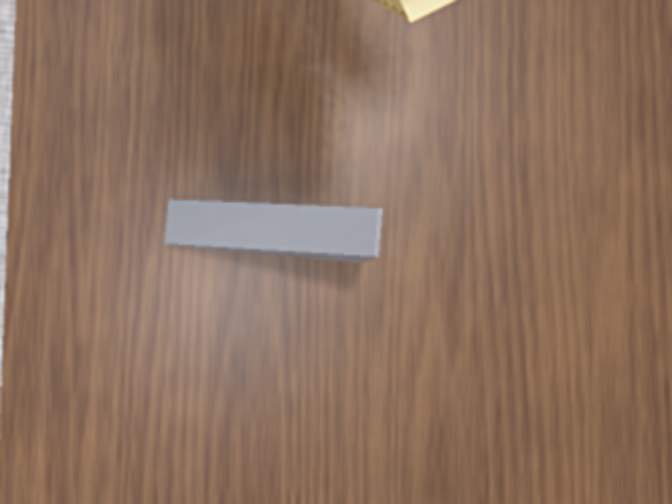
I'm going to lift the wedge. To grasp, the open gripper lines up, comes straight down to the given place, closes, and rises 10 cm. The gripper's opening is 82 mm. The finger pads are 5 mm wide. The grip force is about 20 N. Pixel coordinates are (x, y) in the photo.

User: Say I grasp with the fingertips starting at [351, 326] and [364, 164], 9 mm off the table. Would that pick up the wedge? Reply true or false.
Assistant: true
